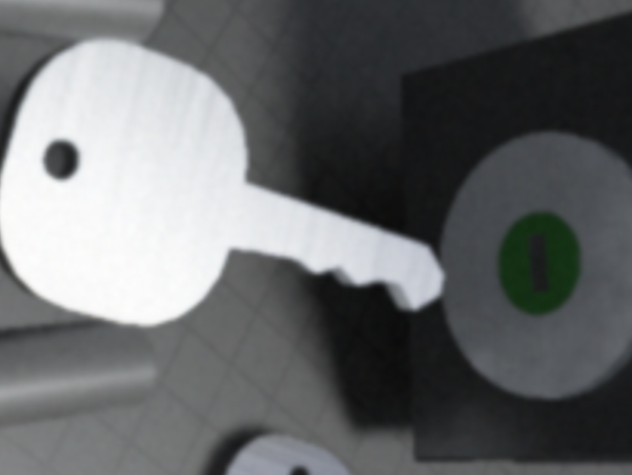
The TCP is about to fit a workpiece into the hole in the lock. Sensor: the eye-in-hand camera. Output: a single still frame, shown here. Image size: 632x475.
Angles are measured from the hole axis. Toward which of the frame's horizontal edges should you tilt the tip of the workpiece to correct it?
Toward the top edge

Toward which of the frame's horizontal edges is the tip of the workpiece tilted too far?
Toward the bottom edge

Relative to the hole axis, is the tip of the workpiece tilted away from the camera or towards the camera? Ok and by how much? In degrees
5° towards

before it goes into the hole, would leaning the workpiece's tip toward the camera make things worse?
yes

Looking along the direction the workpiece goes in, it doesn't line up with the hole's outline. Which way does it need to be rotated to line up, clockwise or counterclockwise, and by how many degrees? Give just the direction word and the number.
counterclockwise 10

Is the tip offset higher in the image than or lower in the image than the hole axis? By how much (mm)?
4 mm lower

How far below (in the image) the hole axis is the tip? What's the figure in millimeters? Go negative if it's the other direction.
4

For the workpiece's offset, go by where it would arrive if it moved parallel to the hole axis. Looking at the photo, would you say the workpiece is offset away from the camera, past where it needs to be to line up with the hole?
No
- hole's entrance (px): x=538, y=263
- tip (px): x=433, y=283
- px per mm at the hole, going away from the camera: 6.7
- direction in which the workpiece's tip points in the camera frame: [0.75, 0.29, 0.59]
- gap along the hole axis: 22 mm
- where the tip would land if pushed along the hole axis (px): x=557, y=295
